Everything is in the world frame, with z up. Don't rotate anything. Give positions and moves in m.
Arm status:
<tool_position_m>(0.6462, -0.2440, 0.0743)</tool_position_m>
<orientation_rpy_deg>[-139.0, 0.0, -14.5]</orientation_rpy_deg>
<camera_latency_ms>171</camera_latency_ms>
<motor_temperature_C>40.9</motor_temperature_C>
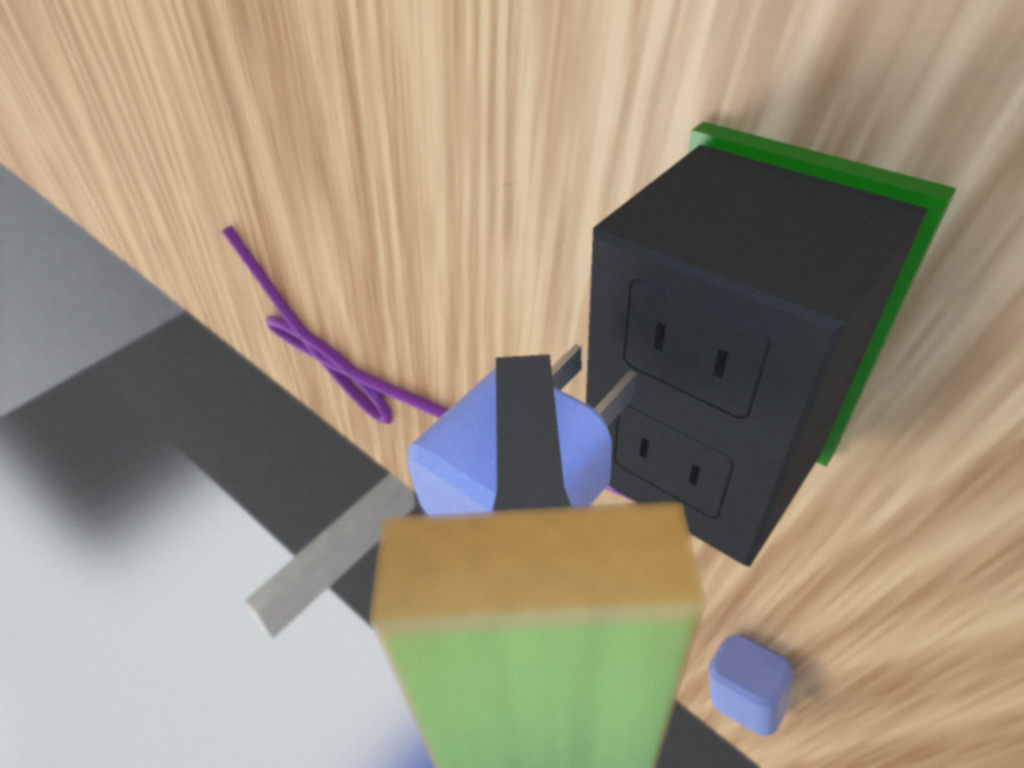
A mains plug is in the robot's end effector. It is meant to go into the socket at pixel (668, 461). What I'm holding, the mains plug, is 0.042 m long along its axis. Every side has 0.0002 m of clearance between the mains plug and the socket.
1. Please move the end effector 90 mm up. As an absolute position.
(0.6462, -0.2440, 0.1643)
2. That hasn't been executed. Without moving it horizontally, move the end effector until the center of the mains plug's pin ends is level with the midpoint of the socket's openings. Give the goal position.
(0.6462, -0.2440, 0.0666)
